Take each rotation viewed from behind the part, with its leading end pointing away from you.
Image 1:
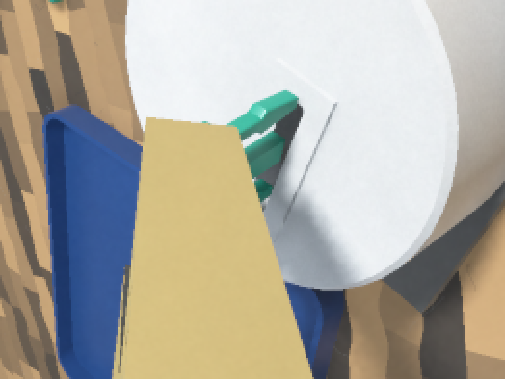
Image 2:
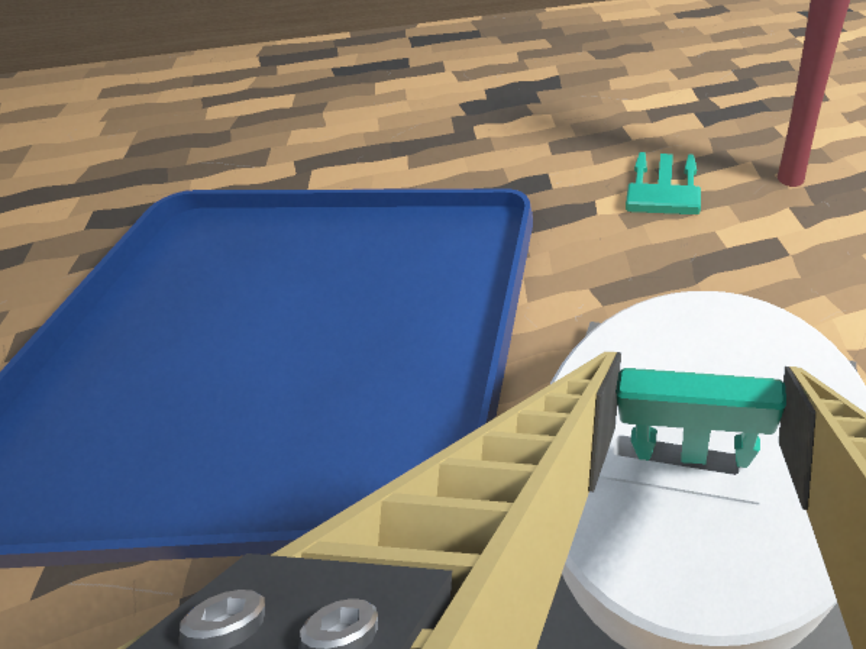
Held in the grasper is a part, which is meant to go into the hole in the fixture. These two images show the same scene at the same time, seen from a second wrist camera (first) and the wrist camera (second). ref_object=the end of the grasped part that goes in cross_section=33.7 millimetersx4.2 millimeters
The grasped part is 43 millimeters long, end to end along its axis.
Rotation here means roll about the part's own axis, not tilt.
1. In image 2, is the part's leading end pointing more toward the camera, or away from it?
away

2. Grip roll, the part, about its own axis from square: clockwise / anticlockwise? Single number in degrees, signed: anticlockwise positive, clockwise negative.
0
